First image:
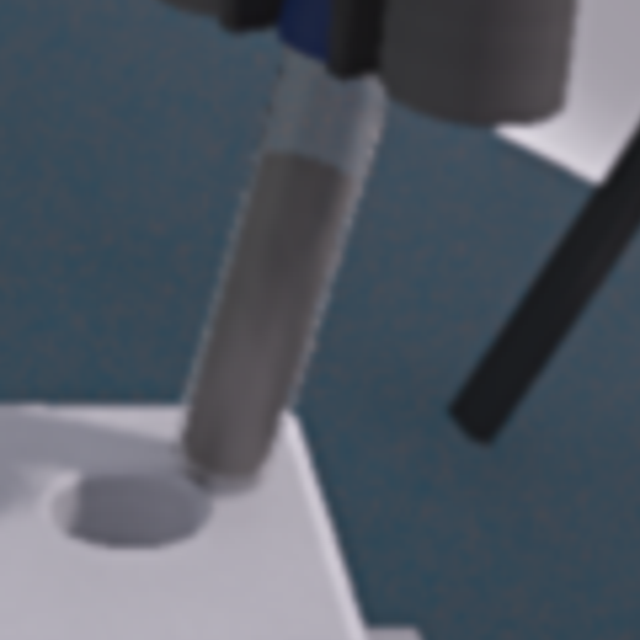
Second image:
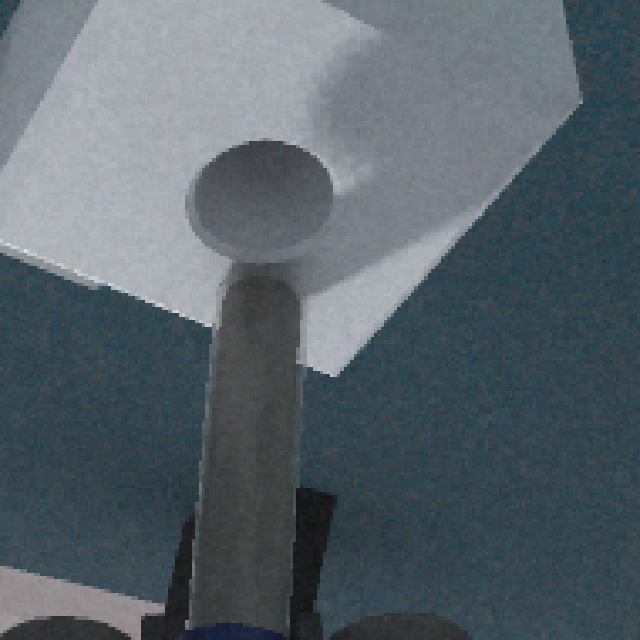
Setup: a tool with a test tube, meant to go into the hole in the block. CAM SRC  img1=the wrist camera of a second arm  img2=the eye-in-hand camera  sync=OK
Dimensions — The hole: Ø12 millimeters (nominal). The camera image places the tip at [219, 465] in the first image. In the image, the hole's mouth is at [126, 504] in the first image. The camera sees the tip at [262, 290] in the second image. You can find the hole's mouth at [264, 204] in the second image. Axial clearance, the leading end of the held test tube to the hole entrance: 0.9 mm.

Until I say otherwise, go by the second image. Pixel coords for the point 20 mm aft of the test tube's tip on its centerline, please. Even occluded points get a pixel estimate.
[248, 487]
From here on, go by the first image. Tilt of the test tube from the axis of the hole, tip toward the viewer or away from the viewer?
Toward
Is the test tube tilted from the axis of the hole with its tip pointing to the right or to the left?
Left
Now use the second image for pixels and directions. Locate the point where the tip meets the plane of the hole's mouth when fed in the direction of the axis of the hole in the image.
[262, 283]
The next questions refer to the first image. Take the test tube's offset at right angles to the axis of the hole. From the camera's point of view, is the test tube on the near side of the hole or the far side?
The far side.
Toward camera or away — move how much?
5.5 mm toward the camera.
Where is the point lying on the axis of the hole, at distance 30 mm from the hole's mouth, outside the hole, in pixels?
[143, 138]
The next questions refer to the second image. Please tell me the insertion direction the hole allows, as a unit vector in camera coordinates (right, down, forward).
[-0.01, -0.86, 0.51]
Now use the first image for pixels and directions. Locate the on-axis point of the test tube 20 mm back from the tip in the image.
[288, 238]
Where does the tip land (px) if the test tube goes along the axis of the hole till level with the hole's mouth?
[218, 475]
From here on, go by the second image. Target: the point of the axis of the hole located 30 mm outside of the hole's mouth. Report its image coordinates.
[276, 477]
